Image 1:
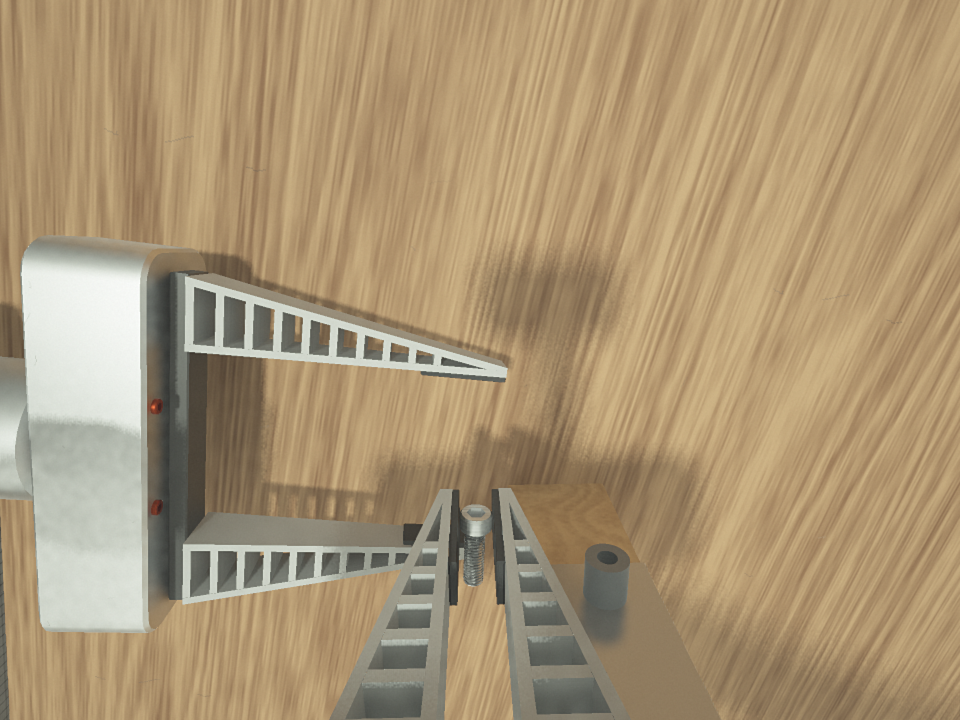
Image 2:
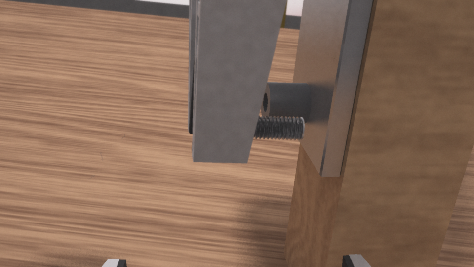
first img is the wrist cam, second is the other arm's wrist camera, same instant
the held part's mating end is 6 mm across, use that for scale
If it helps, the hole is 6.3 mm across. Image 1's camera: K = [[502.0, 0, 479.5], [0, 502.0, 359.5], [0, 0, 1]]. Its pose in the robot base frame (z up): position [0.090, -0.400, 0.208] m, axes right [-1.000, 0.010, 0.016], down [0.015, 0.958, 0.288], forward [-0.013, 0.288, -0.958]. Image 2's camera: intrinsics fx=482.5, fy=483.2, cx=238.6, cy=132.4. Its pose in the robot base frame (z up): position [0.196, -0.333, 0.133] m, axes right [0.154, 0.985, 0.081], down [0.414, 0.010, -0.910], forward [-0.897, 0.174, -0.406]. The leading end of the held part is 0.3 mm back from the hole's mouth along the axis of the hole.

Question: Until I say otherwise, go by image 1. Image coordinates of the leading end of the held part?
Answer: (473, 579)
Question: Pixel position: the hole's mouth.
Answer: (607, 557)
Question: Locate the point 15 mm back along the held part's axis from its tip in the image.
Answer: (475, 535)
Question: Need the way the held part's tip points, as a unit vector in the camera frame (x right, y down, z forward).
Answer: [-0.04, 0.96, 0.29]
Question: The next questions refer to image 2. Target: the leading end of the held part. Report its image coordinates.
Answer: (301, 128)
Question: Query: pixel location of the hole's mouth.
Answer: (265, 102)
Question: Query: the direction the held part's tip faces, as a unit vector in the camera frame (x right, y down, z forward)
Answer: [0.99, 0.03, 0.13]
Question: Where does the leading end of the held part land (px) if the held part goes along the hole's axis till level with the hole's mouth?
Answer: (303, 128)
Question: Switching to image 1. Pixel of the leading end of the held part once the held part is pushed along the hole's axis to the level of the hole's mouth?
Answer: (473, 580)
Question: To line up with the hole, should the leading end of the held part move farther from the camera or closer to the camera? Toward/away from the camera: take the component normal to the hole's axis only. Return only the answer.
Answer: farther
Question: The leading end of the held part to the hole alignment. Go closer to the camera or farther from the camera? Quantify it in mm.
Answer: 15.1 mm farther
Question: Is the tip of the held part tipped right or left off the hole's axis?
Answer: left
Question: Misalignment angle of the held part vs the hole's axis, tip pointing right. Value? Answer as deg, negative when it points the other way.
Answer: -3.0
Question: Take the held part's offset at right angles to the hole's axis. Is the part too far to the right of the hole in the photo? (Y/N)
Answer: N
